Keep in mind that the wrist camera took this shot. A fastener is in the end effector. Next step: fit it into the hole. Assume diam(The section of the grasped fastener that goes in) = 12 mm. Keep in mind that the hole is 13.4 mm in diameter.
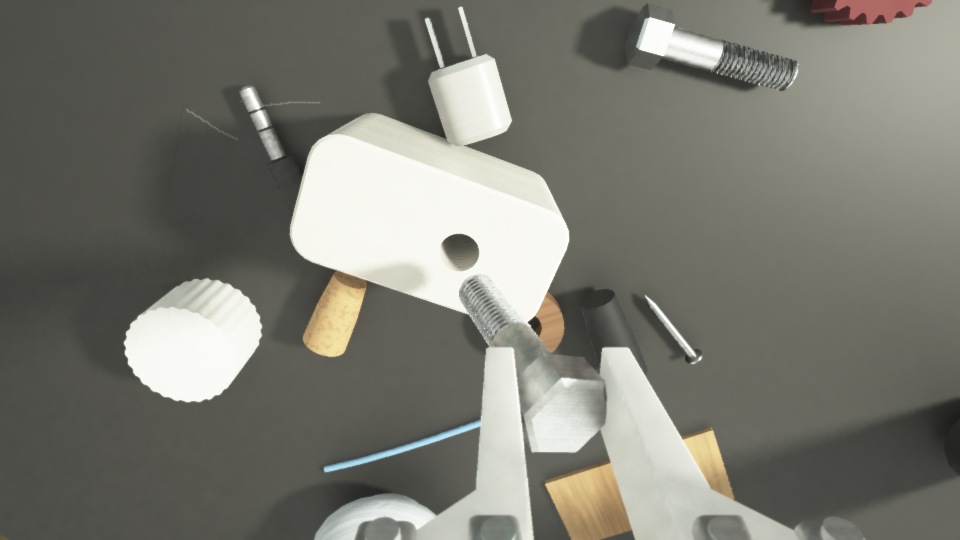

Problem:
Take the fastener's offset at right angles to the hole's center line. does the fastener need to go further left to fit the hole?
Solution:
yes
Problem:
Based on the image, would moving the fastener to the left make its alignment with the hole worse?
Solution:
No
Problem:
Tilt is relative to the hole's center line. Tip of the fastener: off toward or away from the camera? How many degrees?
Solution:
Toward, 2°
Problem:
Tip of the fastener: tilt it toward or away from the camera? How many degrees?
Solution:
Away, 2°
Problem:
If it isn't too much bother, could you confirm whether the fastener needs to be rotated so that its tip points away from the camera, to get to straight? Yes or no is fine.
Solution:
Yes
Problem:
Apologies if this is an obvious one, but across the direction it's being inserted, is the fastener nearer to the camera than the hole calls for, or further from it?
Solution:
further
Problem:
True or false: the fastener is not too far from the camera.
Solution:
False
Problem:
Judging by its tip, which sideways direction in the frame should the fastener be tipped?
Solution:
Right
